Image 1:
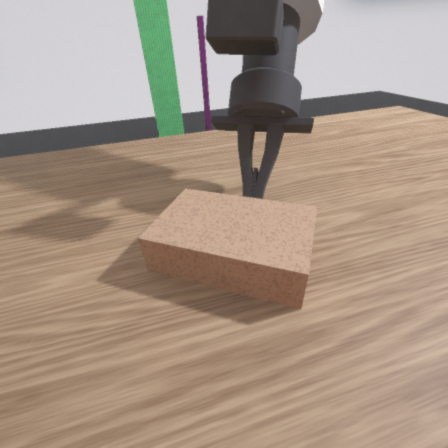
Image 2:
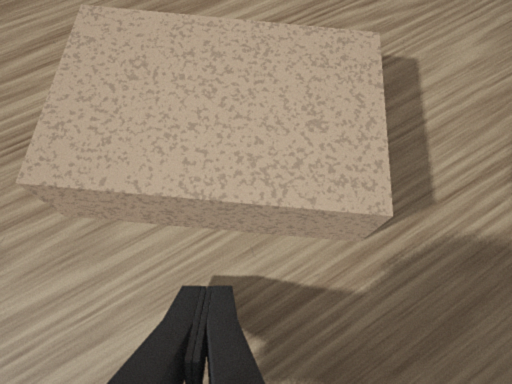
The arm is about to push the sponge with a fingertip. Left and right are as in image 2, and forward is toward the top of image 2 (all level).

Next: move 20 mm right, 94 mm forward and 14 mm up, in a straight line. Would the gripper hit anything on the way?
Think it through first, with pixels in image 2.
Path of the gripper's tip: [207, 301] to [270, 33]
Height above the table: 6 mm to 20 mm
After 21 mm, a finger hits the sponge at [245, 220].
Answer: Yes.
